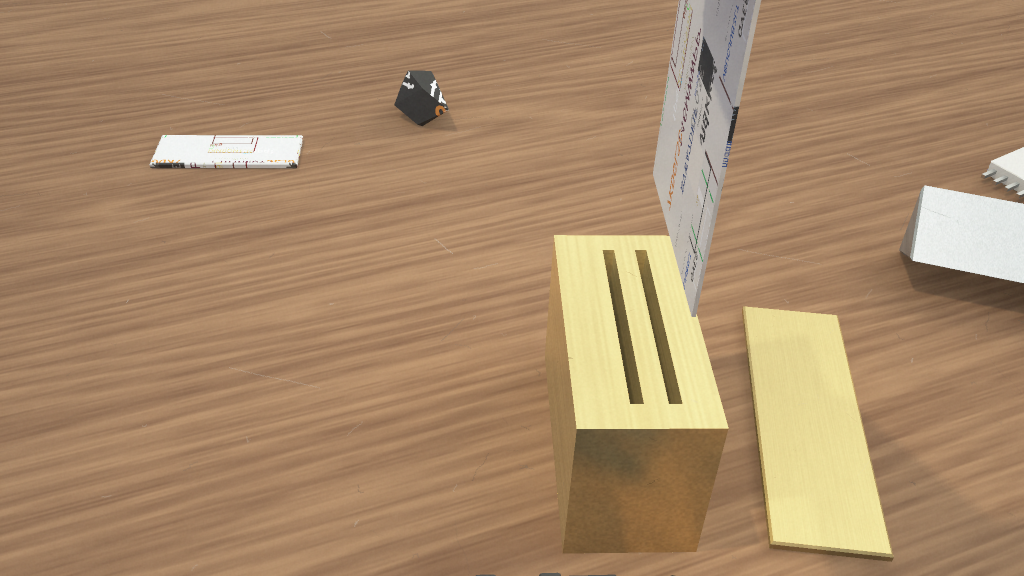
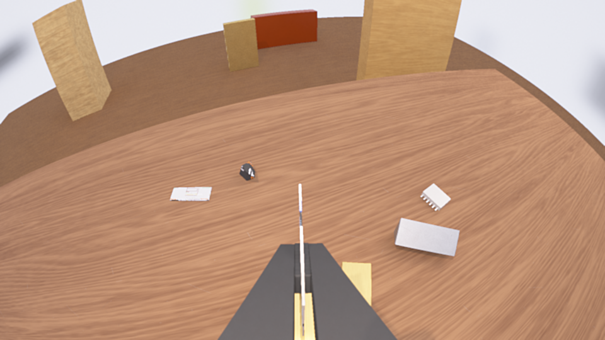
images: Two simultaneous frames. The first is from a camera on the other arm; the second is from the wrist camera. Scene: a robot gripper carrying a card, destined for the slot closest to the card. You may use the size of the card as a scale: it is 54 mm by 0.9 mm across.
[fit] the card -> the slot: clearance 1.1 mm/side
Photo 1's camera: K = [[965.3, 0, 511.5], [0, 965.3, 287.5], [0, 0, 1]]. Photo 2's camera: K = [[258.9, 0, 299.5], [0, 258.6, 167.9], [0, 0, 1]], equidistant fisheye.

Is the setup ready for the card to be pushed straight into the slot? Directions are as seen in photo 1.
Yes. It's lined up and straight, so push it straight in.
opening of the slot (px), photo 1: [656, 319]
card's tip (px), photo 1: [672, 239]
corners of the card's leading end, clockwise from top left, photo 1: [653, 177], [657, 177], [694, 313], [690, 313]
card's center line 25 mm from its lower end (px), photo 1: [688, 145]
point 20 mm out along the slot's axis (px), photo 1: [667, 255]
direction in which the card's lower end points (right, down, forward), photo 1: [-0.03, 0.77, 0.64]
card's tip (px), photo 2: [302, 297]
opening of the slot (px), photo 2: [301, 306]
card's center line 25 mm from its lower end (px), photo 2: [302, 286]
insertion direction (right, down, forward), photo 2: [0.01, 0.70, 0.72]
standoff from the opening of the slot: 2.45 cm
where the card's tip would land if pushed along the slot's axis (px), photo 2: [302, 305]
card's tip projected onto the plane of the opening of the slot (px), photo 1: [658, 319]
